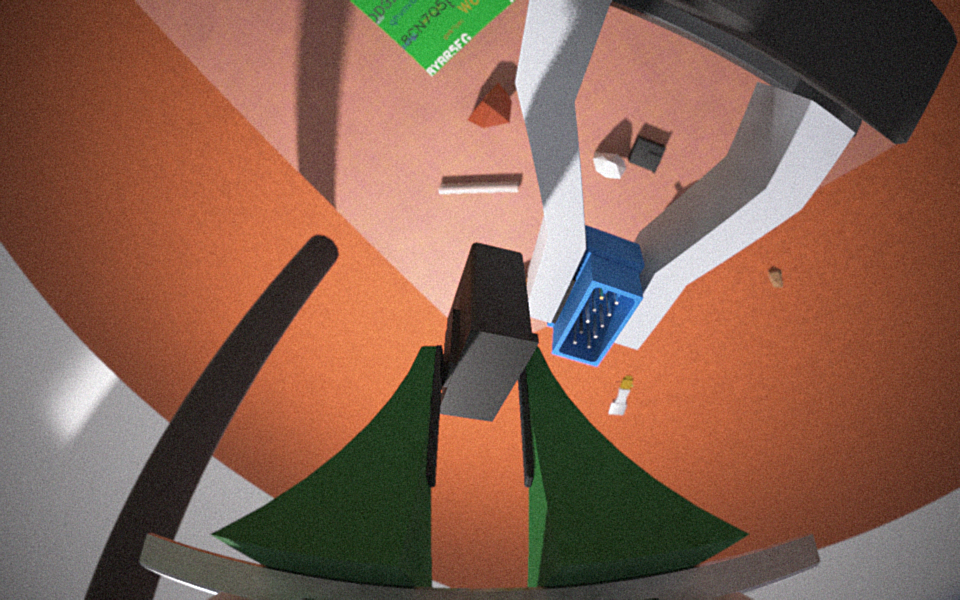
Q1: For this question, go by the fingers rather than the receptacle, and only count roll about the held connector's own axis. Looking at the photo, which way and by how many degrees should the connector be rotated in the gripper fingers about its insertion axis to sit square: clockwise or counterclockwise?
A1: counterclockwise, 16°
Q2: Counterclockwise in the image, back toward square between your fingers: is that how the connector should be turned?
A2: Yes
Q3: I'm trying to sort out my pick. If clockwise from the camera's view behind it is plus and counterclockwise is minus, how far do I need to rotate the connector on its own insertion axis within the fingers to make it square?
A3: -16°
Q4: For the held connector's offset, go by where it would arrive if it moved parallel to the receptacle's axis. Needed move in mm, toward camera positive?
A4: -16 mm
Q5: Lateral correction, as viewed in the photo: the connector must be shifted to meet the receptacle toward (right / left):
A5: Right
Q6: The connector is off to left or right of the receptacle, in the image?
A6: Left
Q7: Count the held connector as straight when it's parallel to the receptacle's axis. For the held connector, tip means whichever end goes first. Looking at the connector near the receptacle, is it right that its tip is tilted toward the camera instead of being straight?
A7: Yes
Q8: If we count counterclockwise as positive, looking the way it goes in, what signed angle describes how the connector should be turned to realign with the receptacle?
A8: 2°
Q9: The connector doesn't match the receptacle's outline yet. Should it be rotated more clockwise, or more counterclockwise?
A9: It should be rotated more counterclockwise.
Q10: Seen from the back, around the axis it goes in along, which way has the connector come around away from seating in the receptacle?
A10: Clockwise
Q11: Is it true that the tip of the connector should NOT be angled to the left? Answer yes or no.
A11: yes
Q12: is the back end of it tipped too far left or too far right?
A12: right
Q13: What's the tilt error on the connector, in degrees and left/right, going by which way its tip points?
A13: 9° left
